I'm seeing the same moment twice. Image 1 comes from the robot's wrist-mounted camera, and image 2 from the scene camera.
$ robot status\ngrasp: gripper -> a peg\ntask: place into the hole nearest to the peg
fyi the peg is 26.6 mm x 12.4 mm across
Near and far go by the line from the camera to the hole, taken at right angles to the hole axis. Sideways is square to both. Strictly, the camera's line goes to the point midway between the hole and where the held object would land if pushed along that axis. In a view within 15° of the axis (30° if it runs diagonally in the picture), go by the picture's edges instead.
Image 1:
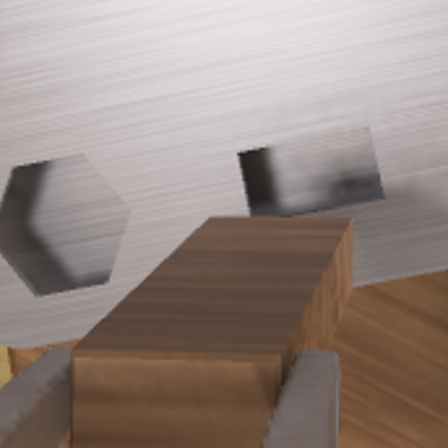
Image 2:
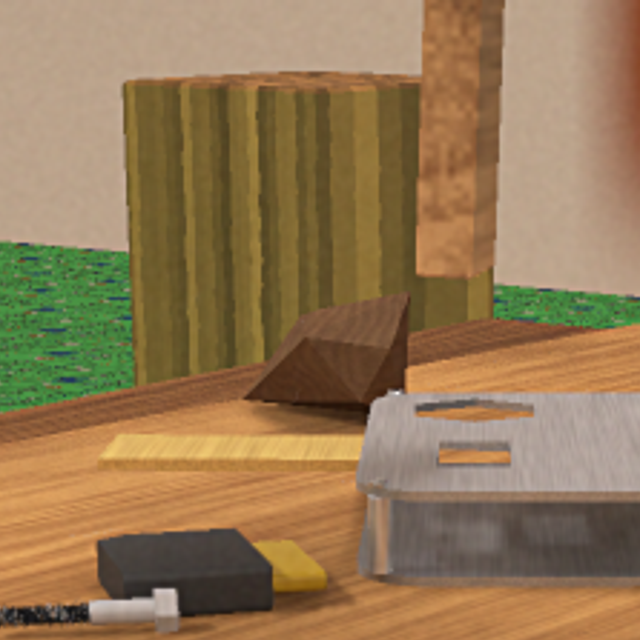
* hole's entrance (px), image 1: (310, 175)
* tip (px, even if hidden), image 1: (281, 250)
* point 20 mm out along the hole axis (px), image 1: (296, 199)
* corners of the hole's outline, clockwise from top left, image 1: (237, 152), (369, 126), (384, 198), (251, 224)
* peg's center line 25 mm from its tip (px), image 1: (252, 292)
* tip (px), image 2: (455, 272)
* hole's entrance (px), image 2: (474, 454)
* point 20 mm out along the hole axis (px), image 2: (474, 365)
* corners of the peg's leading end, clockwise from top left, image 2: (419, 276), (443, 265), (490, 268), (469, 279)
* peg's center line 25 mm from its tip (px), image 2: (459, 157)
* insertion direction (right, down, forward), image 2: [-0.01, 0.96, 0.27]
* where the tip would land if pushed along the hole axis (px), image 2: (457, 453)
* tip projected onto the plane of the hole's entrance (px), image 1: (312, 193)
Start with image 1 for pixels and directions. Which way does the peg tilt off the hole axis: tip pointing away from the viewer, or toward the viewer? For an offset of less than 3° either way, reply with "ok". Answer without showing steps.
ok
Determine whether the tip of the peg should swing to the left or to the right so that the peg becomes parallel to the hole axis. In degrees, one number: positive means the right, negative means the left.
-2
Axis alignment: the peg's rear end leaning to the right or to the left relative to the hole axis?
left
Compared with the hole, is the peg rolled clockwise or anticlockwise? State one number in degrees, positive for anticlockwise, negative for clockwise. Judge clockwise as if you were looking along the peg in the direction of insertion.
-11
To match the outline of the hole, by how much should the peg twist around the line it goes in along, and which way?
Anticlockwise, 11°.
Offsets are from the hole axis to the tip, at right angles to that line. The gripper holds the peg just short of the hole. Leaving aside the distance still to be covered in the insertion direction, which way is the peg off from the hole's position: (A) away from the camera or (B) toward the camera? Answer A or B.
A
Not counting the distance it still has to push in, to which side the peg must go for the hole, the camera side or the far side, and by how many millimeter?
To the camera side, 3.2 mm.
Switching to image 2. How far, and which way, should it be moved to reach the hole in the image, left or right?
3.9 mm right
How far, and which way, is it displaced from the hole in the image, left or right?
3.9 mm left
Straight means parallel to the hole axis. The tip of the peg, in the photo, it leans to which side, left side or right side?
left
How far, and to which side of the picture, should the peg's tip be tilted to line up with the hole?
2° to the right
